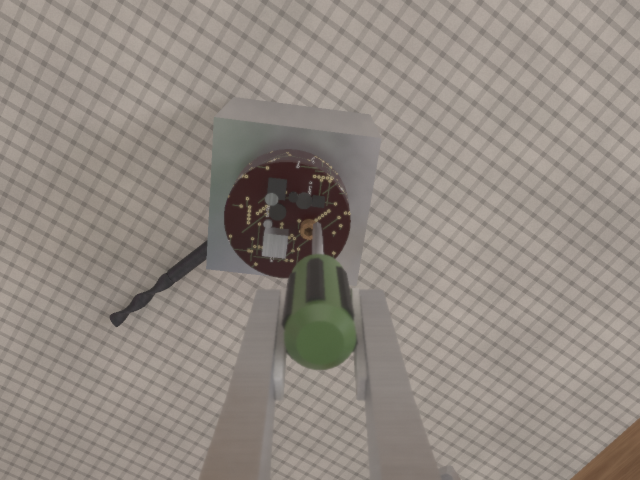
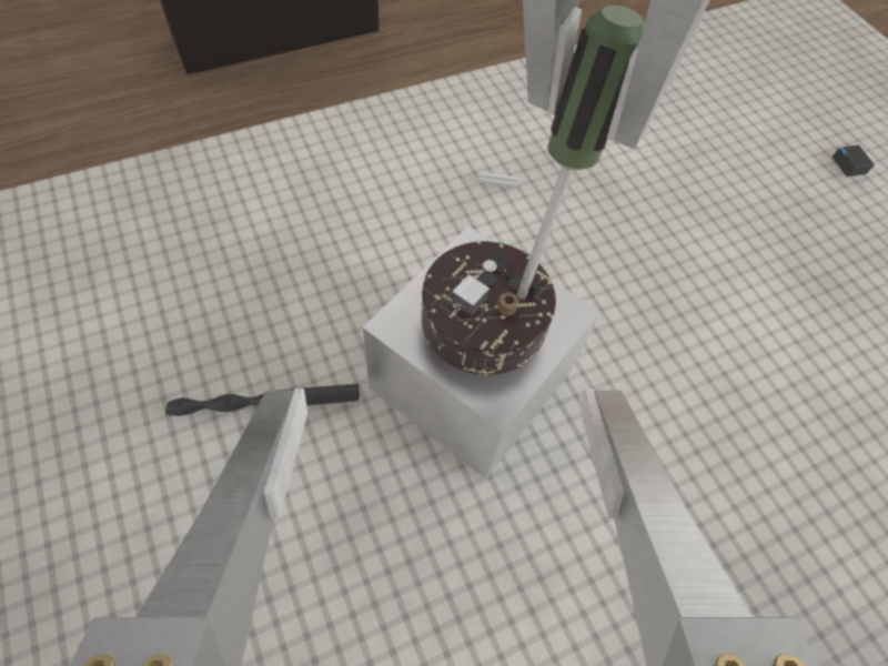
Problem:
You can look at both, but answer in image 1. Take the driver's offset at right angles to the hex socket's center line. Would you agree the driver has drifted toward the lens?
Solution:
Yes

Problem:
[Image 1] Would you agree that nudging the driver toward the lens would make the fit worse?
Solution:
Yes

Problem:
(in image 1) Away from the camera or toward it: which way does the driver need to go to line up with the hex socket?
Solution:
away

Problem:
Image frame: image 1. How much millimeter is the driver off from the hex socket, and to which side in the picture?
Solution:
3.5 mm to the right

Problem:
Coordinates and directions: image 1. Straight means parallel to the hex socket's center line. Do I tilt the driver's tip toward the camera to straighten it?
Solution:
Yes.

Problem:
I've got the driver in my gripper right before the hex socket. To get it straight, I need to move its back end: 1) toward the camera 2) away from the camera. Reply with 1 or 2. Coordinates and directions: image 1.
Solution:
2
